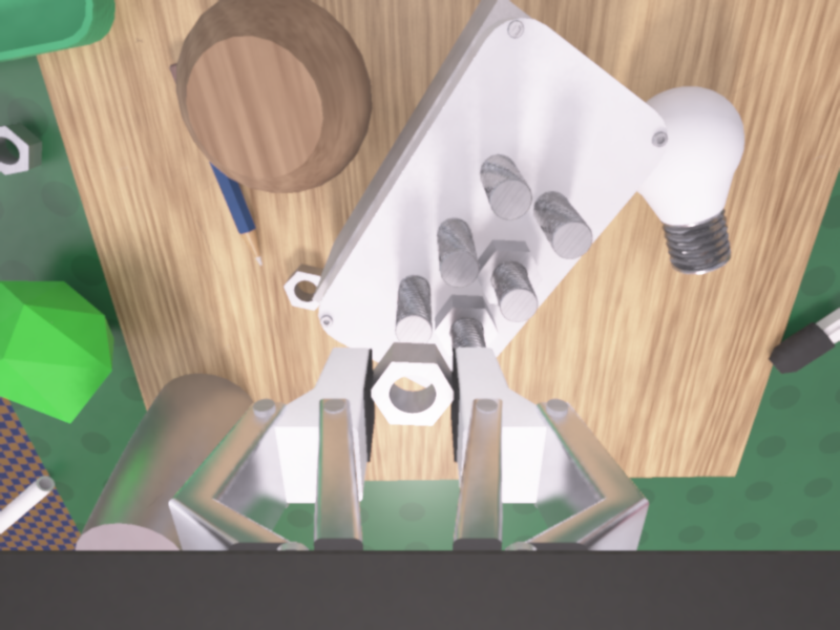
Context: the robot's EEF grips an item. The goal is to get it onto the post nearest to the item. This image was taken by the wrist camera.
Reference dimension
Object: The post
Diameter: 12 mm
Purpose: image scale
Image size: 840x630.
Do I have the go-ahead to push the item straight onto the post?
Yes. It's lined up and straight, so slide it straight on.
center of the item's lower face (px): (412, 372)
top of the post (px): (413, 331)
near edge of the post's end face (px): (414, 315)
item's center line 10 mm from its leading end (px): (412, 394)
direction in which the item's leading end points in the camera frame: [0.00, -0.47, 0.88]
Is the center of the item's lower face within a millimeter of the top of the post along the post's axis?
no
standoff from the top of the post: 0.0222 m
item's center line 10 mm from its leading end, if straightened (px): (412, 394)
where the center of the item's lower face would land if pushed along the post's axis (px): (413, 331)
